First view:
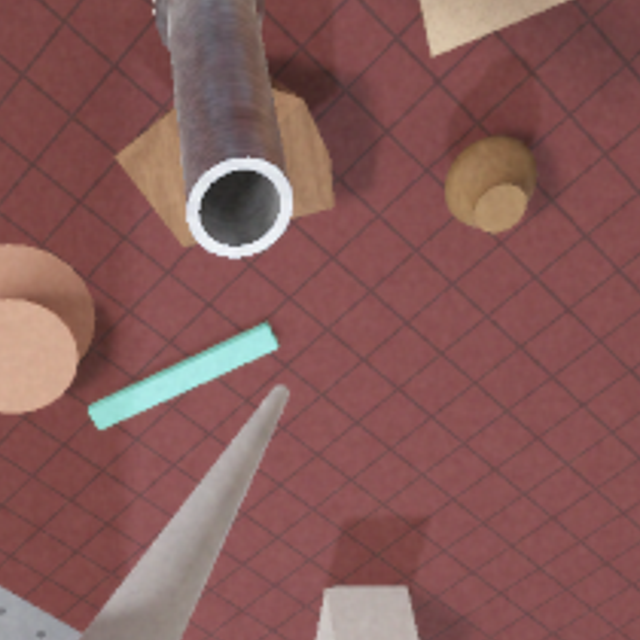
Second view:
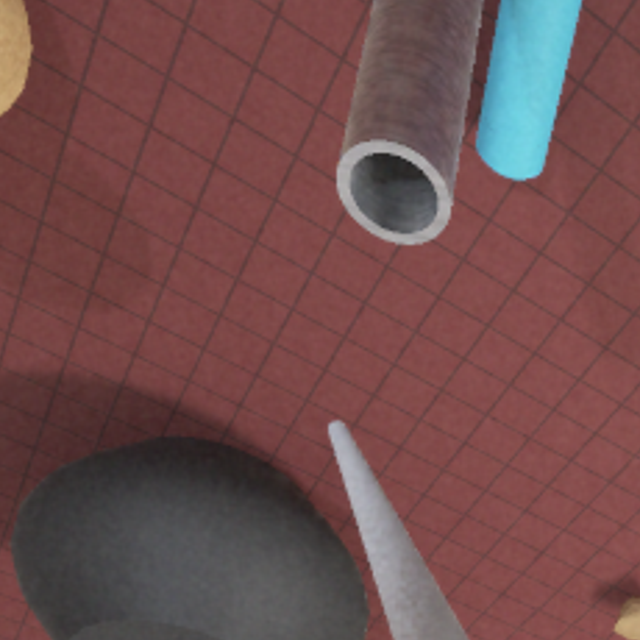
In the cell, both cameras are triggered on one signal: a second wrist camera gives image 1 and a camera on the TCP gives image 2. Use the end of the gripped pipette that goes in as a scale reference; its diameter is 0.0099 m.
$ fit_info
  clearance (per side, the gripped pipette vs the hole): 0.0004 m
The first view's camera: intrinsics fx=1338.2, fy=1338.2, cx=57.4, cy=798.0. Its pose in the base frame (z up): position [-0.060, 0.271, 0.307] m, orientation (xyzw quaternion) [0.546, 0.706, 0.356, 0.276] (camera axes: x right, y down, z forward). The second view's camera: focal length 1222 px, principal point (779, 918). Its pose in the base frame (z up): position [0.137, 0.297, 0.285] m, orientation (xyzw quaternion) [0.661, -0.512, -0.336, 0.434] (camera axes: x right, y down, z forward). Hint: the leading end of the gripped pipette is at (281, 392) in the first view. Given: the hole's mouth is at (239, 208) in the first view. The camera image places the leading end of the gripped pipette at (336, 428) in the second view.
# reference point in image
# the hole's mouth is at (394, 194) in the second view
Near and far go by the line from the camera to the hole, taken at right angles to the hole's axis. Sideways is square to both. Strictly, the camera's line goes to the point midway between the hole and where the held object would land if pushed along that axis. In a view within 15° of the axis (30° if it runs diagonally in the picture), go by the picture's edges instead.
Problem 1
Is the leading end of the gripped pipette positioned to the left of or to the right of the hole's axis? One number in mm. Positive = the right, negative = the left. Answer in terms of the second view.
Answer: -1.4
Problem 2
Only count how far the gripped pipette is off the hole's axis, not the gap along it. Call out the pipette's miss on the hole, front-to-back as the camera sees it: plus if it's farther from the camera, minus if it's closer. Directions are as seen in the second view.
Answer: +0.7 mm
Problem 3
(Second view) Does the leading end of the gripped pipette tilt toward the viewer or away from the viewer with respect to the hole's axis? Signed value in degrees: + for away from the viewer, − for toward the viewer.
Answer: +12.1
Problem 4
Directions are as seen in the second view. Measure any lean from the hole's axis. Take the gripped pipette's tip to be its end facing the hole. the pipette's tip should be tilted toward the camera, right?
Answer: yes
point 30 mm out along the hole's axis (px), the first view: (260, 349)
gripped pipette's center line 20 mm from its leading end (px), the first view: (215, 501)
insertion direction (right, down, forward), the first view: [0.00, -0.80, 0.59]
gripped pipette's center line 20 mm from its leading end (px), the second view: (393, 556)
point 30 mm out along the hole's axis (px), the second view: (361, 374)
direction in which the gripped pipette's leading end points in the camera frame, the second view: [-0.43, -0.82, 0.37]
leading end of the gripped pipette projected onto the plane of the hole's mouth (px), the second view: (381, 194)
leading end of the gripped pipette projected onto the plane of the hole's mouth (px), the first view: (251, 208)
